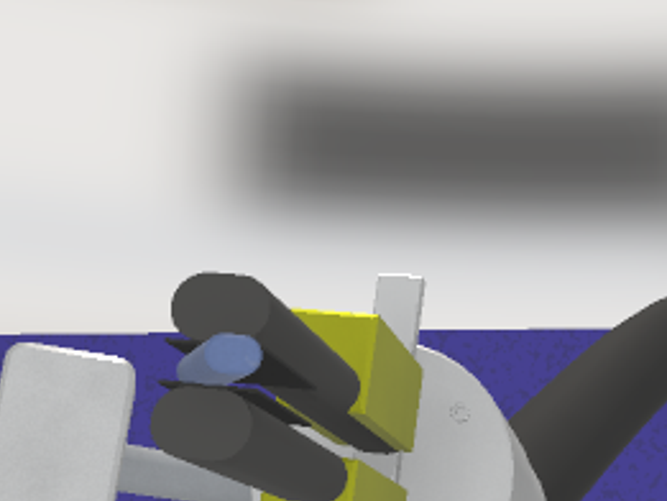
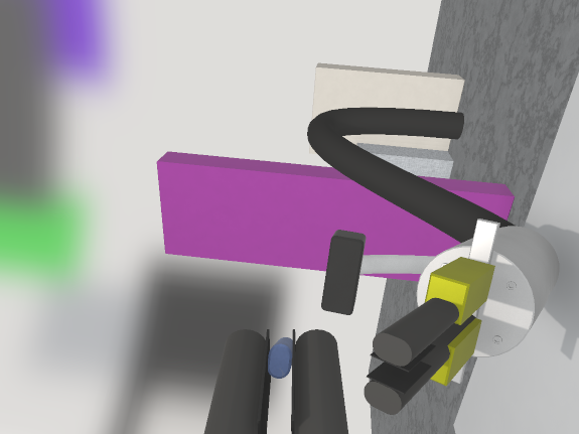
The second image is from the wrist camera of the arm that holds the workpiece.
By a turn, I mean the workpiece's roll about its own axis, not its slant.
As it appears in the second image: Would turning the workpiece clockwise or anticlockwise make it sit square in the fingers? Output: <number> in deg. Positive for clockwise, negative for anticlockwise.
-6
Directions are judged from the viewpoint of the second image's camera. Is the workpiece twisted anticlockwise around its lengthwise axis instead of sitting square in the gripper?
No
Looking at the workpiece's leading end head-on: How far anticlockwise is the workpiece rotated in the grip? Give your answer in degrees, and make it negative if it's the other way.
+6
